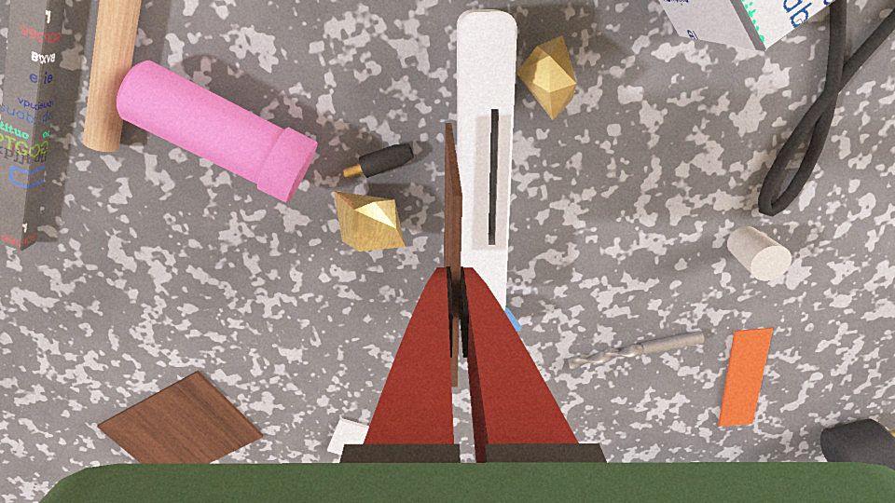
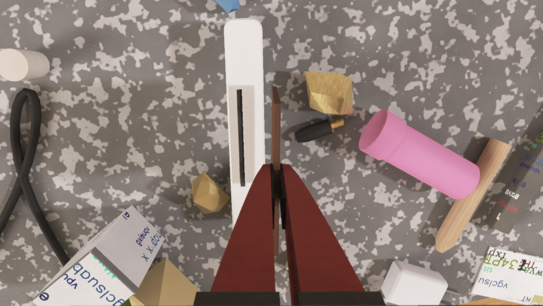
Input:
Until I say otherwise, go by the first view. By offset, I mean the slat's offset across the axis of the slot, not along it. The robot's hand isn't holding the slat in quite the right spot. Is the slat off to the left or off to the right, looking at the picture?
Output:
It's off to the left.
